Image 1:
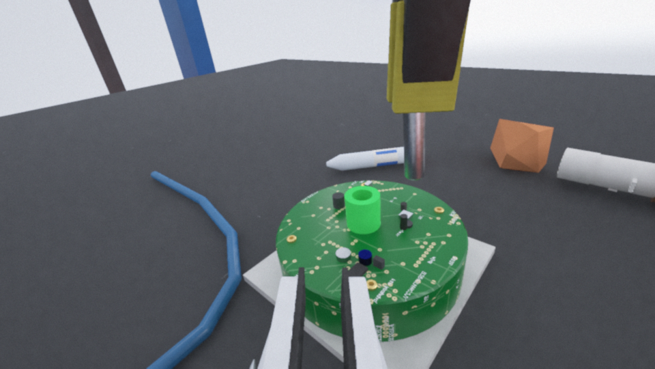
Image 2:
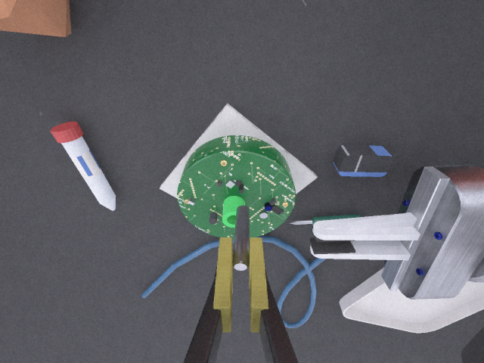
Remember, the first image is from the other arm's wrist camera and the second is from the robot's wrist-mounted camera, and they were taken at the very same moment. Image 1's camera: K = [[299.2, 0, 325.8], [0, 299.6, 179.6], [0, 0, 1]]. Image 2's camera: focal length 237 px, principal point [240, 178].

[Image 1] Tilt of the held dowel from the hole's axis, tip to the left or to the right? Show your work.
Tip at [414, 176]
20 mm back along its center line: [414, 131]
If it were straight, that would be at [416, 131]
The difference has a component of 2.3 px to the left
At about 2.68 px/mm, that's 2.3 / 2.68 = 0.9 mm
Its back end leans asin(0.9 / 20) = 3° that way, so its tip points to the right
Final answer: right
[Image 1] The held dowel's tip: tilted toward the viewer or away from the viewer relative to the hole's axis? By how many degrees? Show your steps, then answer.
Tip at [414, 176]
20 mm back along its center line: [414, 131]
If it were straight, that would be at [416, 131]
The difference has a component of 0.6 px away from the viewer
At about 0.94 px/mm, that's 0.6 / 0.94 = 0.6 mm
Its back end leans asin(0.6 / 20) = 2° that way, so its tip points toward the viewer
Final answer: toward, 2°
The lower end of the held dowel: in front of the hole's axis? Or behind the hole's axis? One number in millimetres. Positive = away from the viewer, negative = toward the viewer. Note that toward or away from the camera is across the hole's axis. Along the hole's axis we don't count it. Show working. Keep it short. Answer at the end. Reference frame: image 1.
Image 1: tip at [414, 176], hole at [362, 194]
Image 2: tip at [243, 209], hole at [233, 220]
Let g be the gap along the axis, d the offset away from image 1's camera, and s the offset to the right in image 1
s ≈ 22.5 mm
In image 1 it looks 6.6 mm out along the axis: 0.85 g + 0.53 d - 0.05 s = 6.6
In image 2 it looks 5.5 mm across the axis (right is positive): -1.0 d + 0.09 s = 5.5
Solving: g = 11.3 mm, d = -3.5 mm
Final answer: -3.5
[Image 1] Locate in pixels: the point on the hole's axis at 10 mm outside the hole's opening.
[361, 175]
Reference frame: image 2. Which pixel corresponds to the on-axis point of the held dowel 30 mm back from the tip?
[241, 251]
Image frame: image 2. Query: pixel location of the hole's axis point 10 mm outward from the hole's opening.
[233, 231]
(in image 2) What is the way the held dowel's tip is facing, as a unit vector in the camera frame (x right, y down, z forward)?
[0.04, -0.63, 0.77]
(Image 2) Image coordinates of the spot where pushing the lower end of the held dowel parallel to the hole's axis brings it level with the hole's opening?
[242, 196]
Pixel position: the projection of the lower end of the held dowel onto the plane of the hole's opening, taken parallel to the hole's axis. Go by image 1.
[413, 199]
